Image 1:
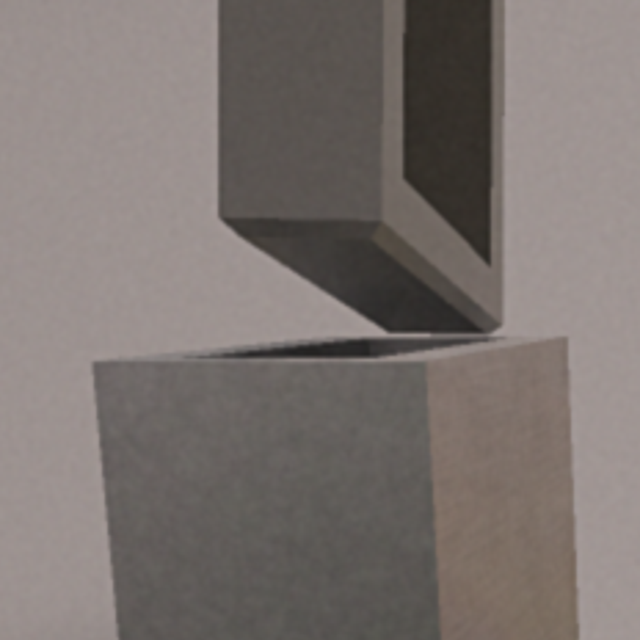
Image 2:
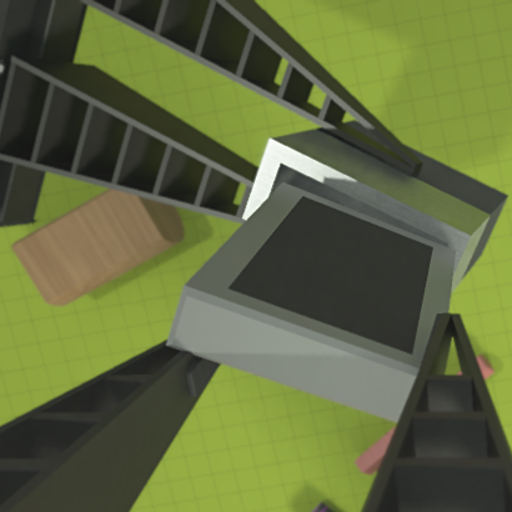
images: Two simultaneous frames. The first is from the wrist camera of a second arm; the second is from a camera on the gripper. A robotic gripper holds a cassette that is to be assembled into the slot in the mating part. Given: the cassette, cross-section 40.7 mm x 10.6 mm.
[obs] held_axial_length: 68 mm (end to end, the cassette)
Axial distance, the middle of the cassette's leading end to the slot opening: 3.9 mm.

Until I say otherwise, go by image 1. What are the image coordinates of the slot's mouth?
(372, 346)
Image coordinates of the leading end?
(381, 292)
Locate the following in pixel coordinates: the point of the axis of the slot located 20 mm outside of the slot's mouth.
(355, 65)
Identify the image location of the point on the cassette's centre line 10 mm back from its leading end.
(381, 160)
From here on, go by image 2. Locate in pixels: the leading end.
(364, 236)
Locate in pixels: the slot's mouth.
(355, 227)
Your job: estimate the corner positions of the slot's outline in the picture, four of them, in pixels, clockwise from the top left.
(280, 162), (448, 243), (428, 289), (263, 210)
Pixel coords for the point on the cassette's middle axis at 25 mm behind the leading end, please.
(347, 272)
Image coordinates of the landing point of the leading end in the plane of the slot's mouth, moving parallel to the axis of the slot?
(369, 233)
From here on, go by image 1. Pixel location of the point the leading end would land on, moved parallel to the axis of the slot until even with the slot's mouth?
(384, 344)
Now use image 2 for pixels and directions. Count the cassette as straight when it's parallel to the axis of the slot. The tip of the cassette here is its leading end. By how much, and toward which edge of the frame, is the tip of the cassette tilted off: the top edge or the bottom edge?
5.4° toward the top edge
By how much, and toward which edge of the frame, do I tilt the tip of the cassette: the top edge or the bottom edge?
5.4° toward the bottom edge
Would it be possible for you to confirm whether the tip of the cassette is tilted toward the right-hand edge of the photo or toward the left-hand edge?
It is tilted toward the left-hand edge.
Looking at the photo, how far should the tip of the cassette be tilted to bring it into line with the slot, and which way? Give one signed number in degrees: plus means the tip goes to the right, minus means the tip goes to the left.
9.5°
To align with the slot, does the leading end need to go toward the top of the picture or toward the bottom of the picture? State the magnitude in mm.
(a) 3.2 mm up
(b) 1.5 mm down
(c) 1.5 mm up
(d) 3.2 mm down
c
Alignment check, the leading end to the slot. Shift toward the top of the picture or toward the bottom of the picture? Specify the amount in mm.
1.5 mm up
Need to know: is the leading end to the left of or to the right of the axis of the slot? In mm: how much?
3.2 mm right
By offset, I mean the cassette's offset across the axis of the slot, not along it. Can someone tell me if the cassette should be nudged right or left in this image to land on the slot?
It should be nudged left.
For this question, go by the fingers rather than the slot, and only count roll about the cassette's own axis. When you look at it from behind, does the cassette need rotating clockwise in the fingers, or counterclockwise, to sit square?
counterclockwise
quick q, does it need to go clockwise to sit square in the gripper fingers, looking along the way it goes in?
no
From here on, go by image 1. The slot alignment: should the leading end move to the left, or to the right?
Left
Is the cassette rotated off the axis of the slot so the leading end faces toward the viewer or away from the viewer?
Toward
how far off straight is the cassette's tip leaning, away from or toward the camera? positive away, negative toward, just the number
-10.3°
